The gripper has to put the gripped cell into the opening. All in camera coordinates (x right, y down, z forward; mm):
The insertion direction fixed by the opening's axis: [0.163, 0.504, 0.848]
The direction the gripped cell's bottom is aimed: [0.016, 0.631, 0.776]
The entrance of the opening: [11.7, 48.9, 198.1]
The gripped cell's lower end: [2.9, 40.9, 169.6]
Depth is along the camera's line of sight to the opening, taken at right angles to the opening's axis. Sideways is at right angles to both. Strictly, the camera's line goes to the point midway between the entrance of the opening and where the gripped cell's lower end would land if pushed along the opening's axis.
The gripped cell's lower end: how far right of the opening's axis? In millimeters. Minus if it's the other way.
-6.7
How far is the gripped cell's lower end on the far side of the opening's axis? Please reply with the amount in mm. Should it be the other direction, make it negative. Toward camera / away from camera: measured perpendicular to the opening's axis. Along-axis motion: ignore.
-5.7
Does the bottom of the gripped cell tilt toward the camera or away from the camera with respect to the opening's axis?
Toward
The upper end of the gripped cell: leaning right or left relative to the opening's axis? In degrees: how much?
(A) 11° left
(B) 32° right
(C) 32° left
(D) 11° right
D
